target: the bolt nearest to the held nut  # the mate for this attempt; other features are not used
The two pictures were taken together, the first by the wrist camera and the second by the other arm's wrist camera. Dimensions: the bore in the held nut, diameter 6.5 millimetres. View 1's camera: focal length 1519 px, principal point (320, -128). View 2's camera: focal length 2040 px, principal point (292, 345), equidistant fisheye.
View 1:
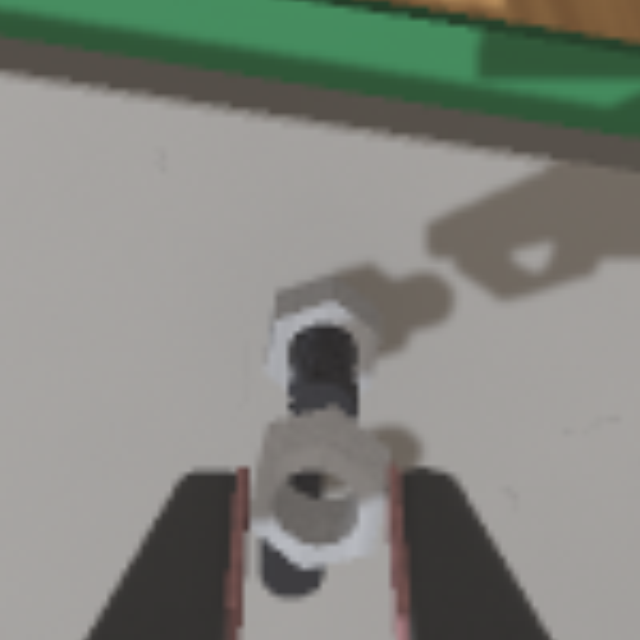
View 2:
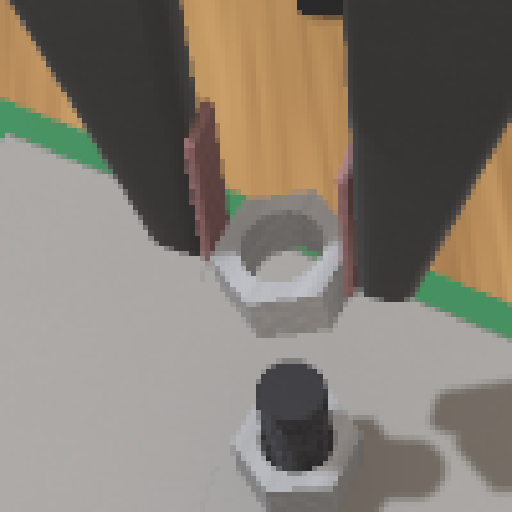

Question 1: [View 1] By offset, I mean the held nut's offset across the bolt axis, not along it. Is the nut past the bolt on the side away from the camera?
No
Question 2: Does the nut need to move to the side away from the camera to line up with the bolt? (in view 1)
Yes
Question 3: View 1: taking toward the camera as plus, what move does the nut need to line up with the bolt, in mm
-3 mm
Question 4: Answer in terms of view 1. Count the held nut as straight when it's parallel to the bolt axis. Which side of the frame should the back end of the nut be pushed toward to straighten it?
Right
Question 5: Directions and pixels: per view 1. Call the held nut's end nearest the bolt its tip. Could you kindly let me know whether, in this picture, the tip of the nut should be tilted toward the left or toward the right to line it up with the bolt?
The tip should be tilted toward the left.
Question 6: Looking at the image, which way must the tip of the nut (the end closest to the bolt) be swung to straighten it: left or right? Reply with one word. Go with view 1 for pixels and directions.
left
